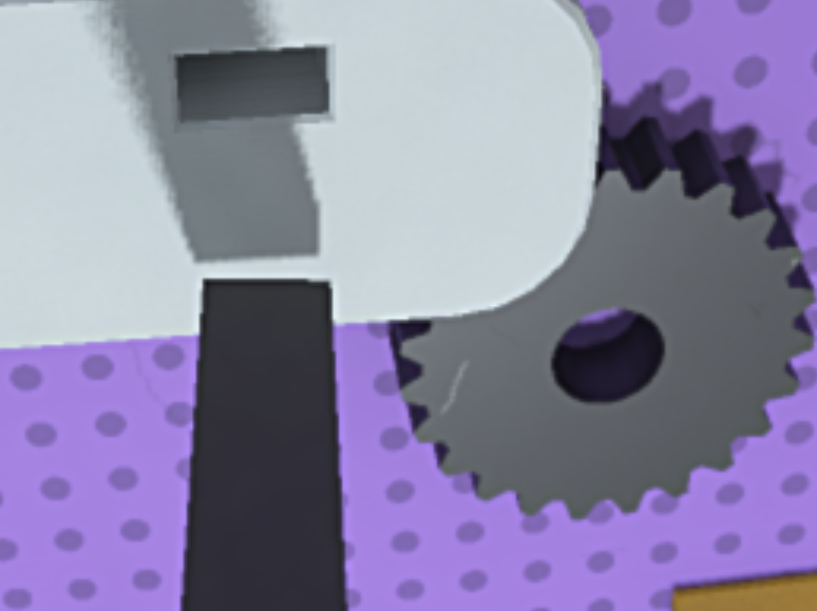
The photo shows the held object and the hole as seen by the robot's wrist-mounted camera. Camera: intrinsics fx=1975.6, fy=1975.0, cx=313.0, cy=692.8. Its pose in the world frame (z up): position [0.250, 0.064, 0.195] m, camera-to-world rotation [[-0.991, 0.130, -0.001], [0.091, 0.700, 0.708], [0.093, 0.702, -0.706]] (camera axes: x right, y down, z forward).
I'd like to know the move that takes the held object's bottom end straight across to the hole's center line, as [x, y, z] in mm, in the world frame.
[-1.2, -17.0, 0.0]

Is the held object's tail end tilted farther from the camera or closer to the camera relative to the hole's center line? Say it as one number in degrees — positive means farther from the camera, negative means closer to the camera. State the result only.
-8

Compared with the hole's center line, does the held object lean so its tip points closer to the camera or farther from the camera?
farther
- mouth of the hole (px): (253,87)
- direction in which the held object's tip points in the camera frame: [-0.02, -0.61, 0.79]
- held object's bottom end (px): (266,301)

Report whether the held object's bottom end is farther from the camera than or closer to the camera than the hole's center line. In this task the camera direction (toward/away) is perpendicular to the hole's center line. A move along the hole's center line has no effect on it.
farther

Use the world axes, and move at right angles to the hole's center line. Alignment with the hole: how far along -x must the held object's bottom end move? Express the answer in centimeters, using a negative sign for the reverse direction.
+0.12
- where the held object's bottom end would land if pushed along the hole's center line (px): (261,262)
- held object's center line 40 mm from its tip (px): (264,553)
